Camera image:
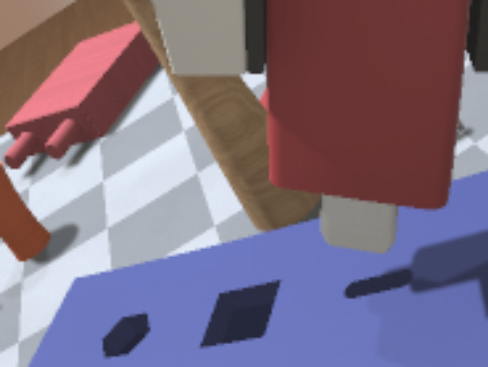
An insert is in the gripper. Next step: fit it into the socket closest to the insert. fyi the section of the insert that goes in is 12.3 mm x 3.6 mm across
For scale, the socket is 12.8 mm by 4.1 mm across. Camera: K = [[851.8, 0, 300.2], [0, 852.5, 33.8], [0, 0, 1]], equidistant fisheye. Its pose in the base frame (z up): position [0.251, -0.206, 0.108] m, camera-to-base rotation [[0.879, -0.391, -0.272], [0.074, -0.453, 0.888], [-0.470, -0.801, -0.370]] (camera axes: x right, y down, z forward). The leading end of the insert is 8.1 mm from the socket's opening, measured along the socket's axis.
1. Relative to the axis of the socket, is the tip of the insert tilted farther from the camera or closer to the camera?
Farther

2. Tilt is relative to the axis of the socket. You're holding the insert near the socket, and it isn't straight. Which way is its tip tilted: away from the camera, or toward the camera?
away

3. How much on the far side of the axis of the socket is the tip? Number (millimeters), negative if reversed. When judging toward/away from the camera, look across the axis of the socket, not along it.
1.7

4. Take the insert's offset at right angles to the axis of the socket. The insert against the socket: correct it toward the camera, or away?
toward the camera

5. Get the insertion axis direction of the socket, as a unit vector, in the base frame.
[0.00, 0.00, -1.00]

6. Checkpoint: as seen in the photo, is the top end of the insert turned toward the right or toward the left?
right

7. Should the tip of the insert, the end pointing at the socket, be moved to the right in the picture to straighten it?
Yes

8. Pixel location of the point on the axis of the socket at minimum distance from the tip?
(356,251)

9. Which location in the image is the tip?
(357,243)

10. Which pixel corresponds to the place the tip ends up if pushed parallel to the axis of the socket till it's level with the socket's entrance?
(378,276)

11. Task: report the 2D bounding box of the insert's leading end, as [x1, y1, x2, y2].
[326, 234, 389, 253]

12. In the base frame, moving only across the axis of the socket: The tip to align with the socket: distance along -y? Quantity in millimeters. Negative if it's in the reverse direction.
1.8

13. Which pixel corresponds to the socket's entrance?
(378,284)

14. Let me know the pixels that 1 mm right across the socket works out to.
6.0

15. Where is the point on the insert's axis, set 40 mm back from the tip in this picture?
(367,21)

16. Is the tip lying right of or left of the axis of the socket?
Right

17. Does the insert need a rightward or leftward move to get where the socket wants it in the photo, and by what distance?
Leftward, 0.8 mm

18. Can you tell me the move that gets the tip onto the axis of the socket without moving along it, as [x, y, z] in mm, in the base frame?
[-0.1, -1.8, 0.0]

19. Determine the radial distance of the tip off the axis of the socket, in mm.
1.8 mm
